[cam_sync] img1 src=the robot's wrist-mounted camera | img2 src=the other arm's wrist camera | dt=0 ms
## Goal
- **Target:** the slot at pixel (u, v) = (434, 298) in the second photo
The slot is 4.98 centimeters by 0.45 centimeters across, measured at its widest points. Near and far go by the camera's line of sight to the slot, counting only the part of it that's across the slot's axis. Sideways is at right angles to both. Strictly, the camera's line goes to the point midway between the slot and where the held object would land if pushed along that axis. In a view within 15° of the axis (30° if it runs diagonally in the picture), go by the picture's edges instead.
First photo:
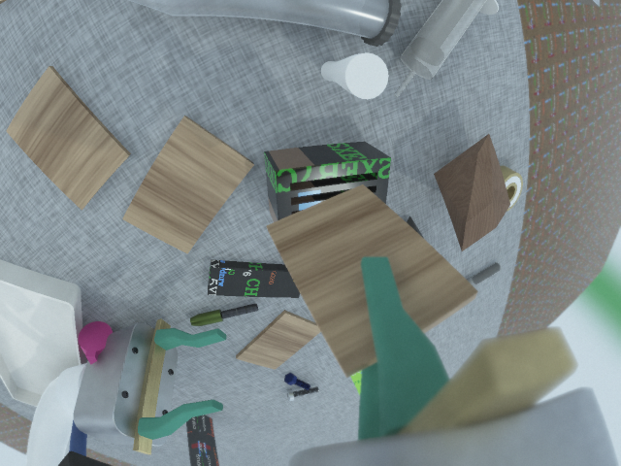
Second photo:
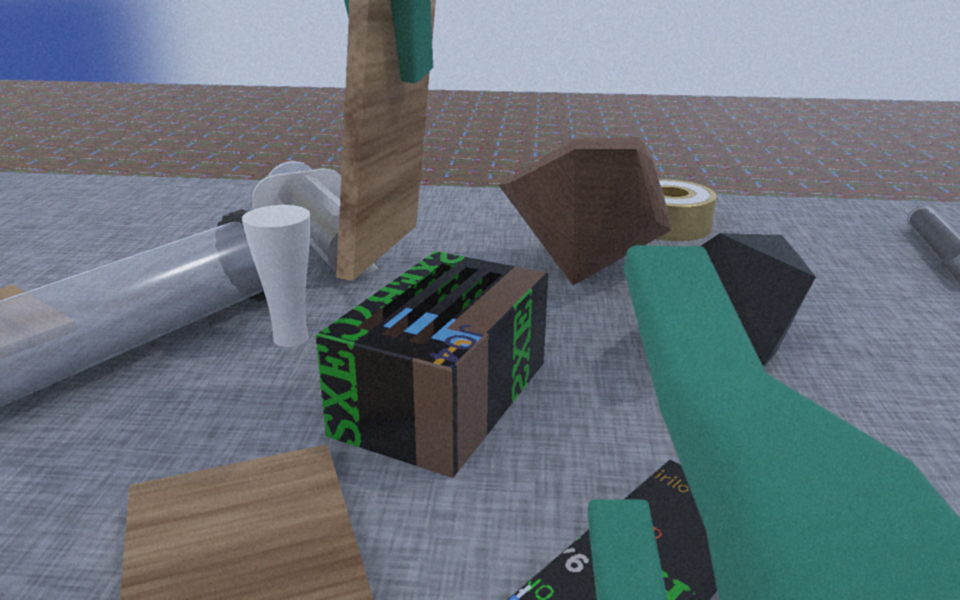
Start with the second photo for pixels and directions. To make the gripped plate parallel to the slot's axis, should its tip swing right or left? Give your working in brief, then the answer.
Tip at (380, 249)
30 mm back along its center line: (388, 135)
If it were straight, that would be at (374, 136)
The difference has a component of 14.2 px right
At about 4.09 px/mm, that's 14.2 / 4.09 = 3.5 mm
Its tail end leans asin(3.5 / 30) = 7° that way, so its tip points left
=> Right
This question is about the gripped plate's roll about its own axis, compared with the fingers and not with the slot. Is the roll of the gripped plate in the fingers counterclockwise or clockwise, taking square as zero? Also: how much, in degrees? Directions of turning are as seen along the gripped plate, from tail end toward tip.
13° counterclockwise
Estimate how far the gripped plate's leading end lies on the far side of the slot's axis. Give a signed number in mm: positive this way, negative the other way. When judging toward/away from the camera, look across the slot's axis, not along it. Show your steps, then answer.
The second photo: tip at (380, 249), slot at (434, 298)
The first photo: tip at (317, 207), slot at (335, 194)
Let g be the gap along the axis, d the offset away from the second photo's camera, and s the offset to the right in the second photo
s ≈ -14.2 mm
In the second photo it looks 13.2 mm out along the axis: 0.9 g + 0.44 d + 0.02 s = 13.2
In the first photo it looks -10.2 mm across the axis (right is positive): 1.0 d - 0.09 s = -10.2
Solving: g = 20.6 mm, d = -11.5 mm
=> -11.5
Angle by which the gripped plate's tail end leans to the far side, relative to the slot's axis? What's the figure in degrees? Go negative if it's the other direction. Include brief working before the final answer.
If it were straight, the gripped plate would be seen about 68° from end-on
It's seen about 71° from end-on
Its tail end leans 71 - 68 = 3° to the far side, so its tip points to the near side
=> 3
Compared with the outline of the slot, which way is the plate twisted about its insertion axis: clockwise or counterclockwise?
It's twisted counterclockwise.
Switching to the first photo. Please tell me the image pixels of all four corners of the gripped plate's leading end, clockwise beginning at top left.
(265, 225), (362, 184), (363, 191), (268, 232)
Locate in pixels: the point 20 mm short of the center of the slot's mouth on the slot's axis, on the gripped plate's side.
(350, 212)
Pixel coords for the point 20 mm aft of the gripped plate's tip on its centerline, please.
(337, 231)
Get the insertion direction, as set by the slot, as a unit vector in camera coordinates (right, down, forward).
[-0.29, -0.53, 0.80]
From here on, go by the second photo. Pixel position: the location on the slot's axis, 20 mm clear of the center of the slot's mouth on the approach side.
(433, 234)
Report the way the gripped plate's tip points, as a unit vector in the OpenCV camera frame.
[-0.12, 0.92, 0.38]
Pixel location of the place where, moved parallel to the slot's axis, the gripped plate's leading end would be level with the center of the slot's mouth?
(384, 319)
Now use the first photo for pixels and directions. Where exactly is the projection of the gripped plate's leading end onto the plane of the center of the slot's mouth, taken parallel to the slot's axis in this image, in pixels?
(304, 189)
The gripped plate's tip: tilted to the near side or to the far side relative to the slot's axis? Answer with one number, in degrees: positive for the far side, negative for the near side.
-7
